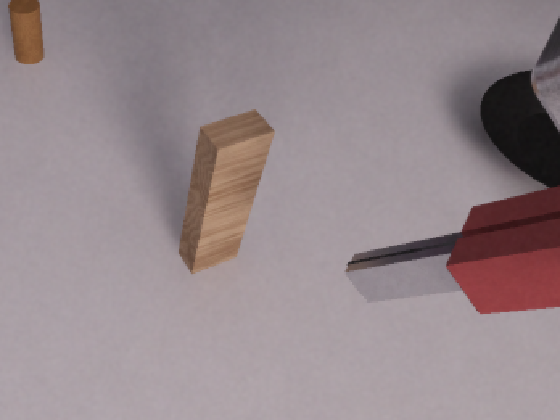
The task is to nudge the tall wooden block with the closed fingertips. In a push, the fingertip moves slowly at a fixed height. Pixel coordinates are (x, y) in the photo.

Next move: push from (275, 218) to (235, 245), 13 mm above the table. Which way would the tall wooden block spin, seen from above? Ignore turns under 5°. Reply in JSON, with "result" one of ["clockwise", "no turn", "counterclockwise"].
{"result": "clockwise"}
